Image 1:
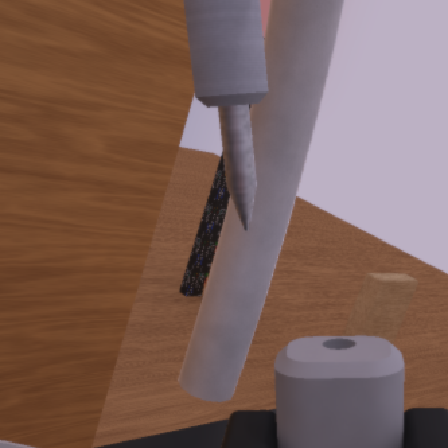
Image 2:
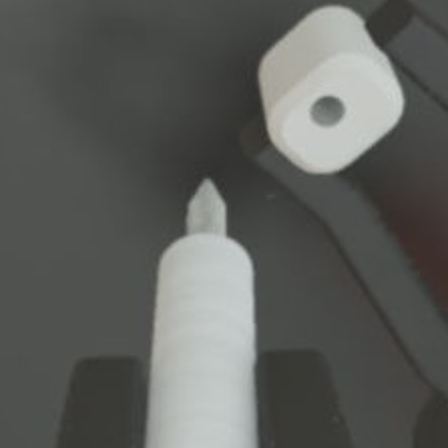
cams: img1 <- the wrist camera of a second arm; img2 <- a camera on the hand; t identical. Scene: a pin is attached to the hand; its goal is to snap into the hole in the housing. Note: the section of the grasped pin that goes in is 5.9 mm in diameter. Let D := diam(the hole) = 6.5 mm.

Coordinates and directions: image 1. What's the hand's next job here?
Tilt the pin's tail end 3° right, pivoting on its leading end. Move the pin 1.72 cm right and 1.48 cm toward the camera. Then push it straight in.
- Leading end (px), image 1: (246, 230)
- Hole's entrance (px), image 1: (339, 343)
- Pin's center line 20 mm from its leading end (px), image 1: (235, 127)
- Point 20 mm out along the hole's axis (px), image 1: (337, 240)
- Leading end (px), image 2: (207, 180)
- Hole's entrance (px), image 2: (327, 111)
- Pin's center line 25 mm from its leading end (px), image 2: (205, 267)
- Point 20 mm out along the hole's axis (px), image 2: (342, 163)
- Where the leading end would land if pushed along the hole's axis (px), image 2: (204, 128)
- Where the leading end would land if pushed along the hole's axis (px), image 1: (251, 324)
